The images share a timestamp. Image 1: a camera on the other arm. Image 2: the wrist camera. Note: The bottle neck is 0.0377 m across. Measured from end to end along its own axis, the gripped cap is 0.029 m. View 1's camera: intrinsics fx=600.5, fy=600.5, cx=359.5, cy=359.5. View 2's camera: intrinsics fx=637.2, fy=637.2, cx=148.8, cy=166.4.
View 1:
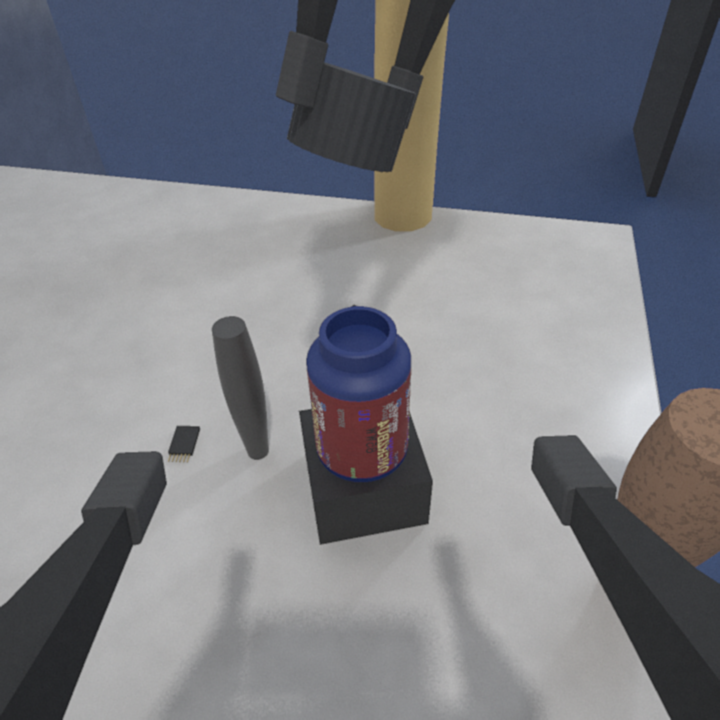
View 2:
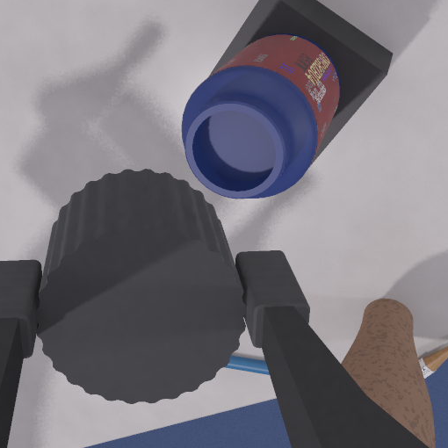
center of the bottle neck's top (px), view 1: [357, 329]
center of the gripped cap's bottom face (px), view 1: [340, 153]
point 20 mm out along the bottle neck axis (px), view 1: [356, 297]
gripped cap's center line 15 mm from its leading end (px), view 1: [351, 113]
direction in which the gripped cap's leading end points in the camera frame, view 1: [-0.29, 0.86, 0.43]
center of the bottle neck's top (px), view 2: [233, 151]
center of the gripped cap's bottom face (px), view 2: [137, 249]
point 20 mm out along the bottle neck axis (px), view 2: [216, 172]
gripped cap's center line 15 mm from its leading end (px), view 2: [139, 283]
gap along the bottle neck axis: 86.3 mm
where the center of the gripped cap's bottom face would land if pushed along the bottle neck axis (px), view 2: [234, 135]
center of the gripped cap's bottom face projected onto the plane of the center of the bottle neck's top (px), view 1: [349, 323]
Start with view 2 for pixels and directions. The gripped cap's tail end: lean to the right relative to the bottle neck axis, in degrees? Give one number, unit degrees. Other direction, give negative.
+25
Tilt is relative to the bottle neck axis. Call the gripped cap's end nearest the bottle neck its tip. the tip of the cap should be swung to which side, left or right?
right
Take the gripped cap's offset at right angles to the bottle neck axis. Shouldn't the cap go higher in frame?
No
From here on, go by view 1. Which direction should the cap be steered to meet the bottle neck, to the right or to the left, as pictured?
It should be steered to the right.
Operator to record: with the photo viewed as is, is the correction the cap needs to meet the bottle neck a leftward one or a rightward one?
Rightward
